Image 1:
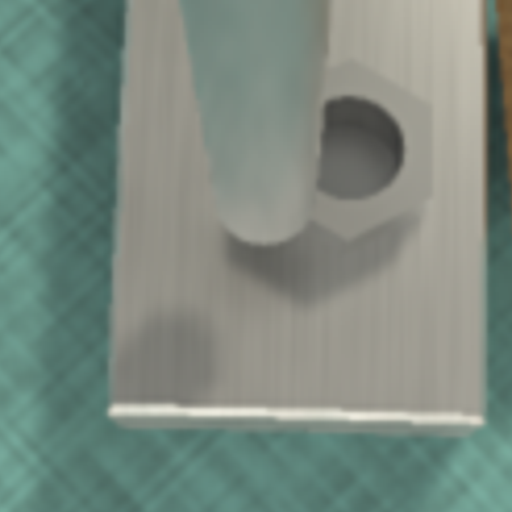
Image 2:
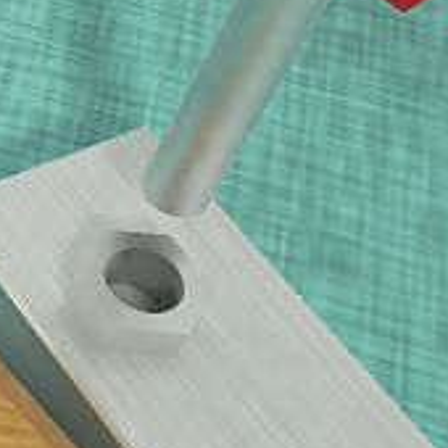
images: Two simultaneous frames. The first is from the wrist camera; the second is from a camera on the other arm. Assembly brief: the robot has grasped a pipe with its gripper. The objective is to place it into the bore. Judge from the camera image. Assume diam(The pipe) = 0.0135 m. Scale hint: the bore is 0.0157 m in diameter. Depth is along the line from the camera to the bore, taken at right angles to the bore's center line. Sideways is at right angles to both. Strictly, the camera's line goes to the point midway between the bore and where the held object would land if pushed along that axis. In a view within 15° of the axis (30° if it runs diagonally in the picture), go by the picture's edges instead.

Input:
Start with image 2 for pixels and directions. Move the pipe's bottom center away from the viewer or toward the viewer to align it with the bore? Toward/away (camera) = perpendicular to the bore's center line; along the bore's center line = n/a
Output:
toward
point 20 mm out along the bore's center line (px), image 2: (175, 221)
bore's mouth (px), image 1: (349, 147)
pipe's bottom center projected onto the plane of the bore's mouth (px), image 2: (158, 222)
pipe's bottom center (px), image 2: (175, 190)
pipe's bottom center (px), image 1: (265, 195)
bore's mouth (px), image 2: (144, 280)
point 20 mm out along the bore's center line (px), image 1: (359, 103)
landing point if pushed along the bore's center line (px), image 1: (264, 215)
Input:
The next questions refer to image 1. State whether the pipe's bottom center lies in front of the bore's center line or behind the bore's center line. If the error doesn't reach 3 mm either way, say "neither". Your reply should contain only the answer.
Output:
in front
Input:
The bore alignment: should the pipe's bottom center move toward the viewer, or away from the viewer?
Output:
away
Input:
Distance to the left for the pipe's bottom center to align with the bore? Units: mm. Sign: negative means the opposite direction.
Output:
-10.7
